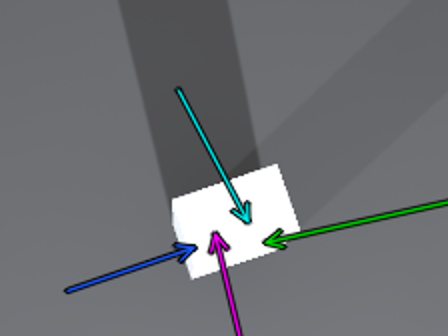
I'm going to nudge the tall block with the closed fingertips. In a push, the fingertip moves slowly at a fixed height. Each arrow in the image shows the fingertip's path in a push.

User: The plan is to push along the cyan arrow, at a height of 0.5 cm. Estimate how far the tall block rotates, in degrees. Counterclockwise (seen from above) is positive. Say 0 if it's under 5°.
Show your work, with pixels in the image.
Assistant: The push goes from (178, 89) to (247, 221).
In the image, it goes mostly down.
The center of mass is at (229, 227). Projected to the push's height, it's at (225, 235).
The push's line passes right of the center of mass.
Pushing down, right of the center of mass, turns it clockwise.
Answer: -26
